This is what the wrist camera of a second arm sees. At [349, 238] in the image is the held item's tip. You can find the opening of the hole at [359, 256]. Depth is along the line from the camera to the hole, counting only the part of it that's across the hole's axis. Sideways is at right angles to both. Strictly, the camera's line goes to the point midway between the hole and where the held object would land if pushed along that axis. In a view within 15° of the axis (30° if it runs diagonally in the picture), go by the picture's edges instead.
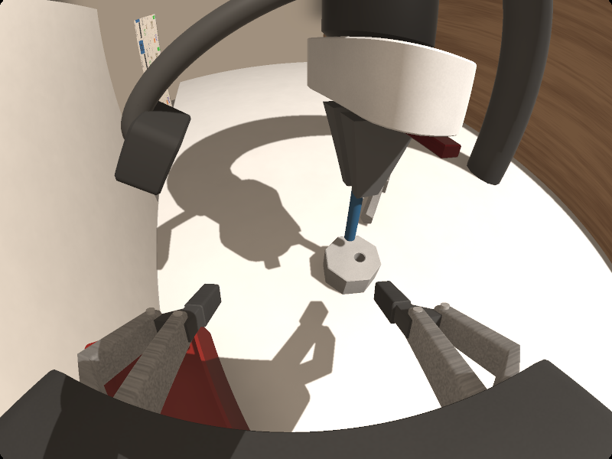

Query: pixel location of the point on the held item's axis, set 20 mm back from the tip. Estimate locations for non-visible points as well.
[352, 220]
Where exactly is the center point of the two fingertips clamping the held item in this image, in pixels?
[359, 188]
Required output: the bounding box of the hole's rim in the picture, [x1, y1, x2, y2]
[354, 252, 364, 261]
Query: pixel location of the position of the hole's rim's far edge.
[360, 252]
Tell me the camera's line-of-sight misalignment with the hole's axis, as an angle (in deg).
37.2
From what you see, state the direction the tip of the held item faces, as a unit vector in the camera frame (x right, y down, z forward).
[0.00, 0.71, 0.70]
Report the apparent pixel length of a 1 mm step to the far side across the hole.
1.0
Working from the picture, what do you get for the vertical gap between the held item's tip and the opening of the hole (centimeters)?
1.07
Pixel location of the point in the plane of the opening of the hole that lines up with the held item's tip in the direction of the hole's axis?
[347, 245]
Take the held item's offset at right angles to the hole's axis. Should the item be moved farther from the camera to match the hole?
No
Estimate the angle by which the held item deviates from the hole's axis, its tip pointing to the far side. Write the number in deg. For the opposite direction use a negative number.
-3.0
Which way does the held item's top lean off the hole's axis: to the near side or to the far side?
far side
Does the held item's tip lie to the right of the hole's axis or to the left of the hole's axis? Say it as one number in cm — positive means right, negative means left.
-1.24
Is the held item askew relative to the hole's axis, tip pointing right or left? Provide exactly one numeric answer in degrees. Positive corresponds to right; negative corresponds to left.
2.1
